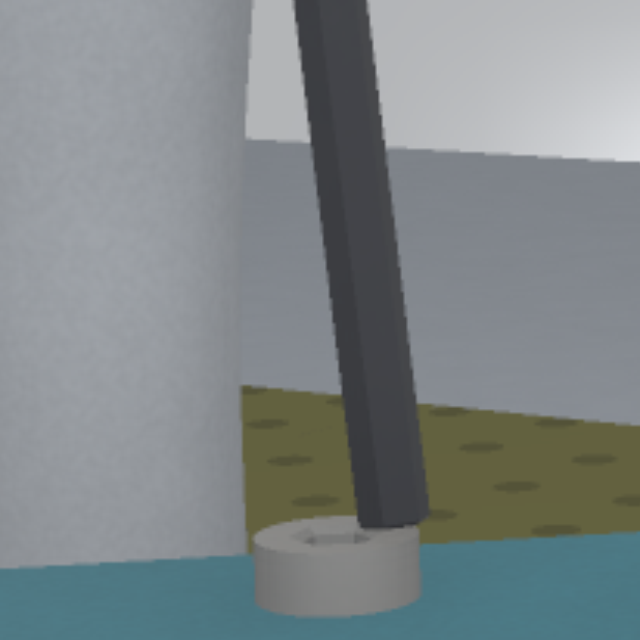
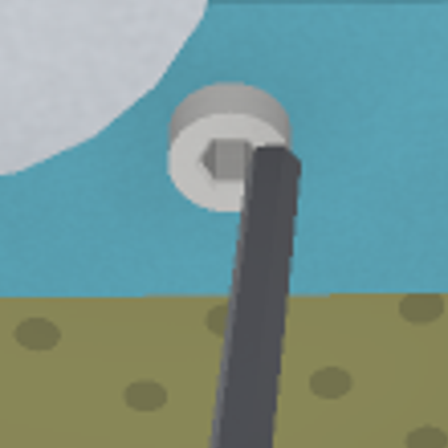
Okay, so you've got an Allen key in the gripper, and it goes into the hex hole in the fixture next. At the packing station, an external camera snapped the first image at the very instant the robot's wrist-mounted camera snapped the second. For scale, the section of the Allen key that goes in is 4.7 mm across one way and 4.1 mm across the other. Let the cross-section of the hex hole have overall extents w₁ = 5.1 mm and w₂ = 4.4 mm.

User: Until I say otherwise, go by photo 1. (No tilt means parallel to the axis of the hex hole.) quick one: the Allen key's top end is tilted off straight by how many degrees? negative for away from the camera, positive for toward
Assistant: -4°

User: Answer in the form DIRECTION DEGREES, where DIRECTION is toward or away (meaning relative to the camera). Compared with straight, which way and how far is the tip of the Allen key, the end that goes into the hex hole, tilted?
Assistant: toward 4
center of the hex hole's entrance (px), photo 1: (336, 534)

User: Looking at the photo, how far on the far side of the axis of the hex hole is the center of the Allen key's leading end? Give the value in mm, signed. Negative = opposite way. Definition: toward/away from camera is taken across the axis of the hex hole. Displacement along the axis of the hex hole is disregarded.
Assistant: 0
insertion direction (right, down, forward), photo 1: [0.01, 0.99, 0.15]
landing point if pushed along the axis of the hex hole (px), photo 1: (395, 530)

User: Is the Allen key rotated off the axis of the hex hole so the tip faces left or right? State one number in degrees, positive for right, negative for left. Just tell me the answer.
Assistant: 5

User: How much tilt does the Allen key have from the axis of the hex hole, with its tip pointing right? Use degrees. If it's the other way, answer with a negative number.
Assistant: 5
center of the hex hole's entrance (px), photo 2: (230, 163)
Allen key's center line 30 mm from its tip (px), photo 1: (337, 58)
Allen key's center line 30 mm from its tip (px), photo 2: (247, 392)

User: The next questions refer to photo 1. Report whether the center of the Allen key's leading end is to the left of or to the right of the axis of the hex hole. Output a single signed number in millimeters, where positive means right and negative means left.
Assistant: 4

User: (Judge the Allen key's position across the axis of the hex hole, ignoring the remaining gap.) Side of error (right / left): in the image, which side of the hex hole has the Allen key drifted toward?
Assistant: Right
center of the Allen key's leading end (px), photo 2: (274, 163)
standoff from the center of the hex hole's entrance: 0 mm
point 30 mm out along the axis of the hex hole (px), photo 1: (319, 66)
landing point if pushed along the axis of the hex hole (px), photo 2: (274, 160)
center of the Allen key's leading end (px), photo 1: (395, 524)

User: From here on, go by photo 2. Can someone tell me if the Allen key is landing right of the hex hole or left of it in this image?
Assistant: It's landing right of it.

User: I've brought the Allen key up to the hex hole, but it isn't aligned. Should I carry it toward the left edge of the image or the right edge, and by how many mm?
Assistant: The left edge, 4 mm
